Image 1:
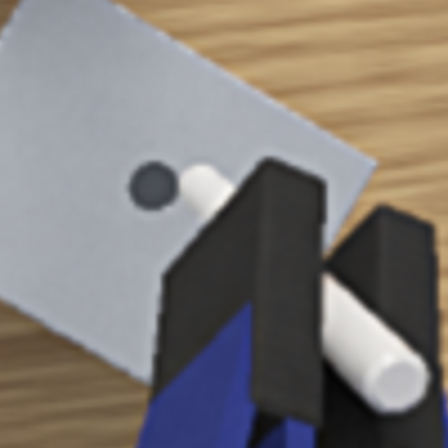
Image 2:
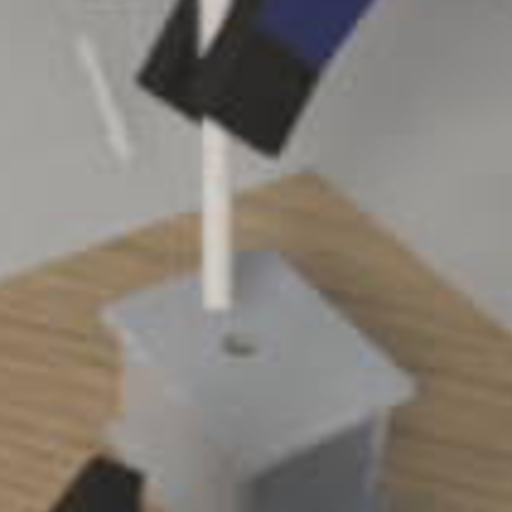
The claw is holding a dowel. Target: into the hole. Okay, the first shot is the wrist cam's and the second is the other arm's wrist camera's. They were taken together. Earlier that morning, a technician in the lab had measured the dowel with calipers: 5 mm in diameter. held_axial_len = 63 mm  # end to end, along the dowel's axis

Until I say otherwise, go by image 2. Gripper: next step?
Tilt the dowel's back end 2° right and 12° toward the camera, pivoting on its tip. Move the dowel 4.2 mm right and 1.2 mm toward the camera. Then push it straight in.
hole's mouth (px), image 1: (154, 187)
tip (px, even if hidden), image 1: (199, 186)
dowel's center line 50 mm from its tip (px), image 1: (341, 328)
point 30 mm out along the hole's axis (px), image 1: (180, 206)
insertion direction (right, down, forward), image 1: [-0.19, 0.14, 0.97]
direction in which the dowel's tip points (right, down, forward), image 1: [-0.31, -0.05, 0.95]
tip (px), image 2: (217, 304)
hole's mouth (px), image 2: (239, 343)
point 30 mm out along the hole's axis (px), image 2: (247, 205)
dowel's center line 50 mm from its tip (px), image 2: (217, 21)
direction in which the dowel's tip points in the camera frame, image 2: [0.01, 0.90, 0.44]
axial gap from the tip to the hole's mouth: 7.7 mm
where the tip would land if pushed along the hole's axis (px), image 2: (215, 338)
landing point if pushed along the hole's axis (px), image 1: (191, 182)
